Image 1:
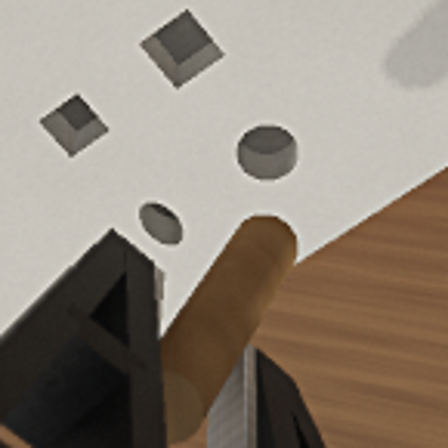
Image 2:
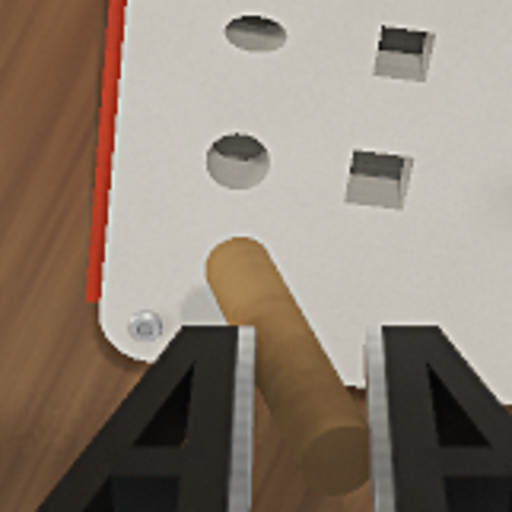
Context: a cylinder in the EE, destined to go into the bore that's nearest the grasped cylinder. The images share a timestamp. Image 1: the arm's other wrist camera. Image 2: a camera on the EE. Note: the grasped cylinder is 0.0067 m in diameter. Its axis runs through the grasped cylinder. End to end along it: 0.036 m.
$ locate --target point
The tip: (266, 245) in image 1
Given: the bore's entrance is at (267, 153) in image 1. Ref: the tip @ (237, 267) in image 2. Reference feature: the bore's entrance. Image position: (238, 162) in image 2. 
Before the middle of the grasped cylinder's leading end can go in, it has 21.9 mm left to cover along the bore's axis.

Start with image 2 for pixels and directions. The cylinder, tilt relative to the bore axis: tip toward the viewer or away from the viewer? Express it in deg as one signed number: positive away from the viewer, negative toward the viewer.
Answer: 6
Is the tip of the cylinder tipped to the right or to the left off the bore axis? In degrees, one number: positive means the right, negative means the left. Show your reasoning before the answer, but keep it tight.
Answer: Tip at (237, 267)
30 mm back along its center line: (321, 425)
If it were straight, that would be at (225, 457)
The difference has a component of 93.0 px to the right
At about 11.97 px/mm, that's 93.0 / 11.97 = 7.8 mm
Its back end leans asin(7.8 / 30) = 15° that way, so its tip points to the left
Answer: -15
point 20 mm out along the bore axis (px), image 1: (270, 239)
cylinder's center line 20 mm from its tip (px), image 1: (214, 327)
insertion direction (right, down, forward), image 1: [-0.01, -0.48, 0.88]
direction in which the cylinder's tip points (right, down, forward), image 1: [0.24, -0.35, 0.91]
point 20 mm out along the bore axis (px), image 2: (231, 257)
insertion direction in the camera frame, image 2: [0.00, -0.59, 0.81]
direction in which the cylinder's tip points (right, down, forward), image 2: [-0.27, -0.50, 0.82]
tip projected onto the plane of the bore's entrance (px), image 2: (244, 161)
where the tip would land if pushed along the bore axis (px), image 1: (263, 149)
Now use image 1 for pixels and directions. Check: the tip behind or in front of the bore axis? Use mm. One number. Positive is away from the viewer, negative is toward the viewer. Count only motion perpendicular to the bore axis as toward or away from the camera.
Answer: -0.4
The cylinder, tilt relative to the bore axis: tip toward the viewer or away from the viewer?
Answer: away
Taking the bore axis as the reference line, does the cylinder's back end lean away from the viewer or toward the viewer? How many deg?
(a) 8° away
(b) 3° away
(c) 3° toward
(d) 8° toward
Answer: d
